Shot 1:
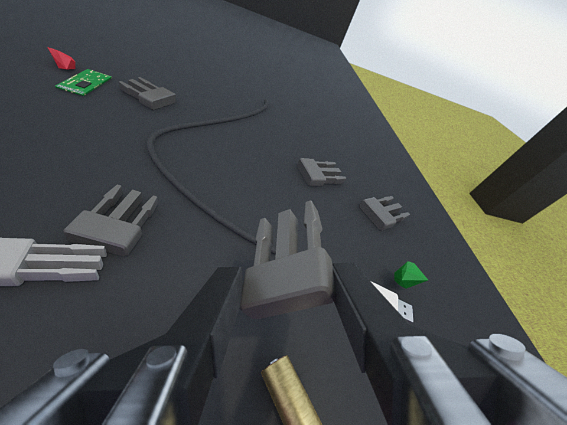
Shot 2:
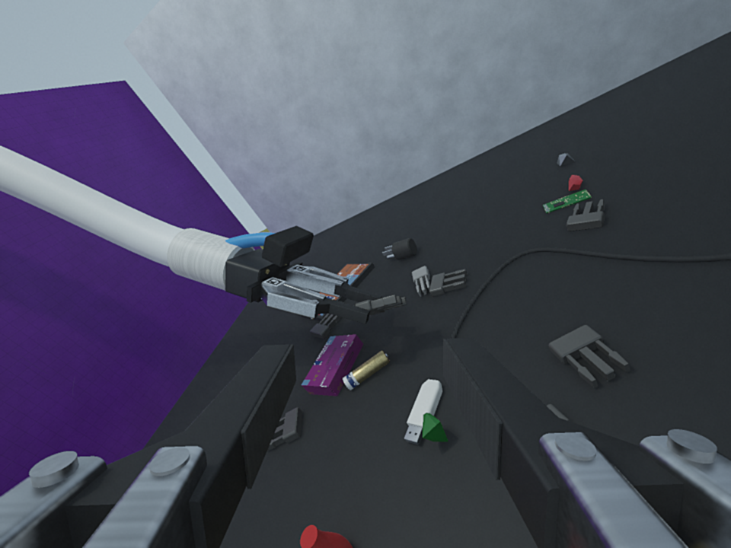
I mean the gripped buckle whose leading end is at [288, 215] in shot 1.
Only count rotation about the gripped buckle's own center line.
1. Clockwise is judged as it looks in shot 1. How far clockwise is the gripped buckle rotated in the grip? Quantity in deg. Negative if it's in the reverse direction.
-27.2
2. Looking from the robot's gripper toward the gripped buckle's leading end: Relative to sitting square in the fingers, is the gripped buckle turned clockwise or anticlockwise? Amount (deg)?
27.2 deg anticlockwise
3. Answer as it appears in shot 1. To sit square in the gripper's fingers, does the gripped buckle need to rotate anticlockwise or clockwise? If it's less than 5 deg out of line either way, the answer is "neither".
Clockwise
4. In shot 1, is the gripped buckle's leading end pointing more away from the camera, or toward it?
Away
